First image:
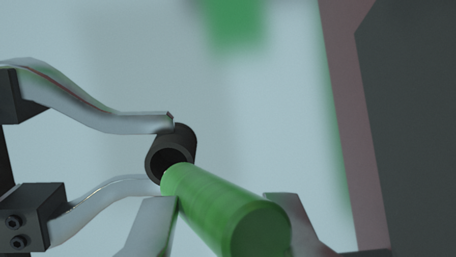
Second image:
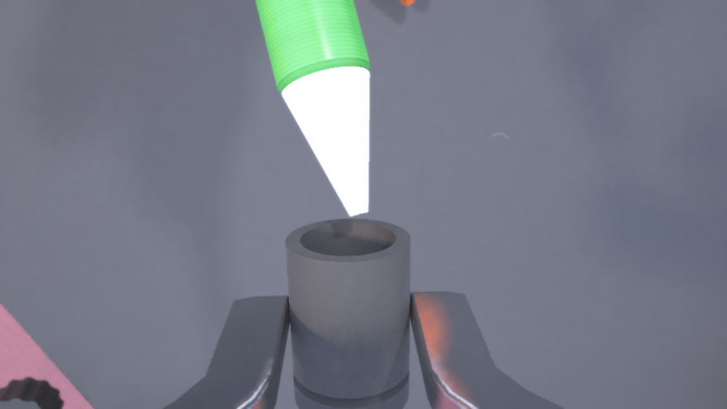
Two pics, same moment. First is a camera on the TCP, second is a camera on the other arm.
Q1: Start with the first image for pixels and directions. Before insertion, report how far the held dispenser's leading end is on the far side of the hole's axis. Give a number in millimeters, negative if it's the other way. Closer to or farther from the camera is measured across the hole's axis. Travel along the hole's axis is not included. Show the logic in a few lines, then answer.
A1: The first image: tip at (167, 173), hole at (169, 165)
The second image: tip at (359, 214), hole at (348, 238)
Let g be the gap along the axis, d the offset away from the first image's camera, and s the offset to the right in the first image
s ≈ 0.3 mm
In the first image it looks 2.6 mm out along the axis: 0.41 g + 0.91 d = 2.6
In the second image it looks 3.0 mm out along the axis: 0.94 g - 0.12 d + 0.32 s = 3.0
Solving: g = 3.3 mm, d = 1.4 mm
Answer: 1.4

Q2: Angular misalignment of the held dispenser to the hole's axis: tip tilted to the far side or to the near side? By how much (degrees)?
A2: 20 degrees to the far side

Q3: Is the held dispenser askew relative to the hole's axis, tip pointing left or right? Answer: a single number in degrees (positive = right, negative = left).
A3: -15
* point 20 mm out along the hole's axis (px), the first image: (159, 195)
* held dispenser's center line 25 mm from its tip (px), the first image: (190, 190)
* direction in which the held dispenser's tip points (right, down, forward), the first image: [-0.39, -0.05, 0.92]
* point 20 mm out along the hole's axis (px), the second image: (344, 78)
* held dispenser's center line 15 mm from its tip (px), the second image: (330, 101)
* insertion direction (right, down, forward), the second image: [0.01, 0.96, 0.29]
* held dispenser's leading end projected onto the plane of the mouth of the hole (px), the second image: (359, 238)
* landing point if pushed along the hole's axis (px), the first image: (168, 169)

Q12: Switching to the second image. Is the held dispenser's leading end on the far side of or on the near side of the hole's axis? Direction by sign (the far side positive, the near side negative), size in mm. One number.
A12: -0.2

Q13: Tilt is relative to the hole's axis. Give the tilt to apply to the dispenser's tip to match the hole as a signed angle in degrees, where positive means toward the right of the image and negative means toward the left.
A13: -13°

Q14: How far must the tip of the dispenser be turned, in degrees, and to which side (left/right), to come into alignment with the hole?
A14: 13 degrees, left
